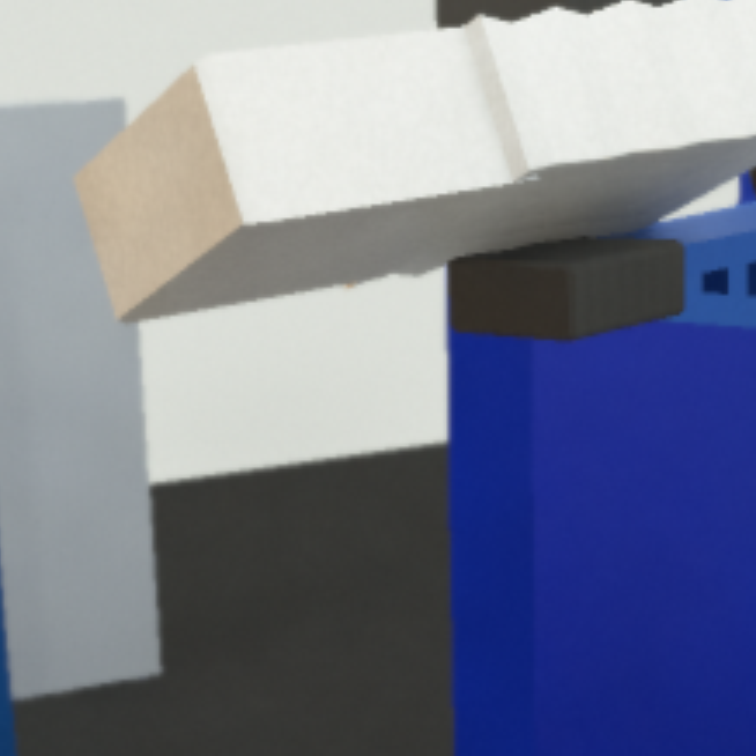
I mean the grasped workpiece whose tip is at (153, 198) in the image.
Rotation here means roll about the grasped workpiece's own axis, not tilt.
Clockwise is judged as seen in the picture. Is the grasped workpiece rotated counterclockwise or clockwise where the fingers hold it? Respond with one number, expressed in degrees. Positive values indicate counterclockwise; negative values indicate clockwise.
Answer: 23
